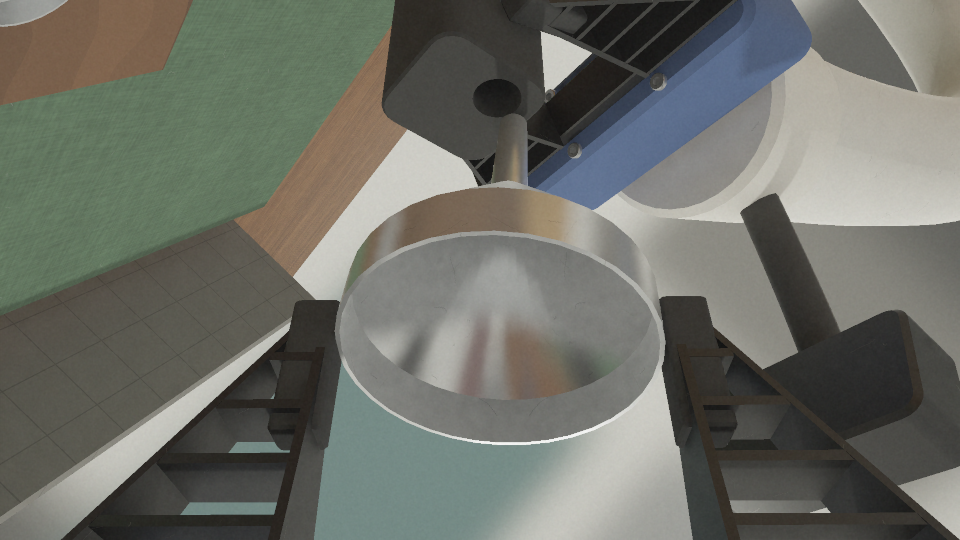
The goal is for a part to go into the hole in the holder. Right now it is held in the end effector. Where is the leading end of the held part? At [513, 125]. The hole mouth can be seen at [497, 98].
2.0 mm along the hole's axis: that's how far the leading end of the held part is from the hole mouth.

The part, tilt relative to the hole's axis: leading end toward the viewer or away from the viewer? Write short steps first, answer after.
If it were straight, the part would be seen about 42° from end-on
It's seen about 33° from end-on
Its tail end leans 42 - 33 = 9° toward the viewer, so its leading end points away from the viewer
So: Away
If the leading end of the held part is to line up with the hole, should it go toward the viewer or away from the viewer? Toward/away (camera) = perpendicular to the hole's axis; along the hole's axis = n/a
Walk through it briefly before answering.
Leading end at [513, 125], hole at [497, 98]
Gap along the axis ≈ 2.0 mm
Pushed straight in, it lands at [513, 119]
Its miss has a component of 21.7 px away from the viewer
Scale that way ≈ 3.29 px/mm
Offset = 21.7 / 3.29 = 6.6 mm
So: Toward
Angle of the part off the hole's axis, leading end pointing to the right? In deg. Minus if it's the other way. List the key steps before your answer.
Leading end at [513, 125]
50 mm back along its center line: [503, 272]
If it were straight, that would be at [519, 301]
The difference has a component of 15.2 px to the left
At about 5.25 px/mm, that's 15.2 / 5.25 = 2.9 mm
Its tail end leans asin(2.9 / 50) = 3° that way, so its leading end points to the right
So: 3
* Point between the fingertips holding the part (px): [499, 310]
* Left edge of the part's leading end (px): [499, 125]
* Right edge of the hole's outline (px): [521, 97]
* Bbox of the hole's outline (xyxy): [472, 78, 521, 117]
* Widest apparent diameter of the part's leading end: 27 px
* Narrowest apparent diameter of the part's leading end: 23 px
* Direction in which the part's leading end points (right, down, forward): [0.07, -0.69, 0.72]
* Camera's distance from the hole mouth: 17.0 cm
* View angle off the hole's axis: 40 degrees
